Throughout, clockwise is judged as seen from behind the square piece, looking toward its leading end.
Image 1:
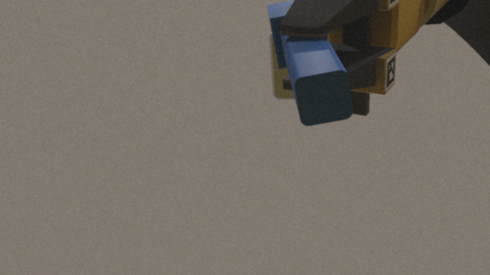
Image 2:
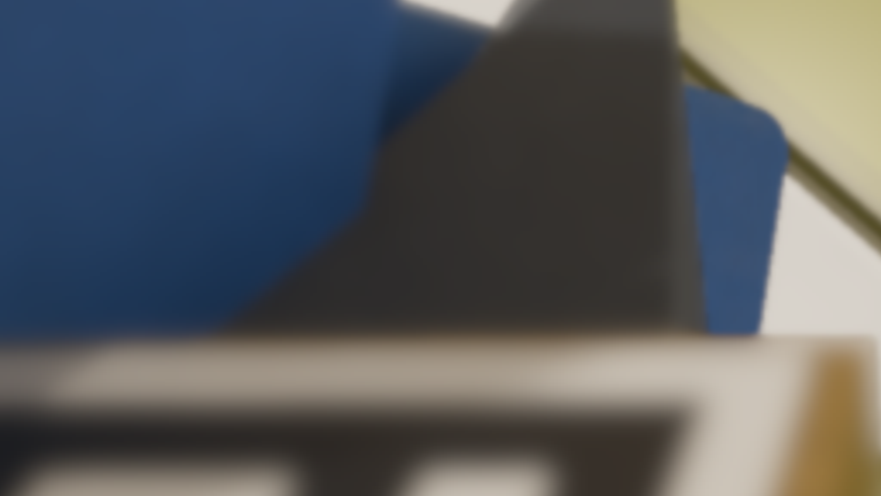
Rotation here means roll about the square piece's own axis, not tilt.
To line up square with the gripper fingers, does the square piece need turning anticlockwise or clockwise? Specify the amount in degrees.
7° anticlockwise
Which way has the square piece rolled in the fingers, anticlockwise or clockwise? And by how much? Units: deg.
7° clockwise
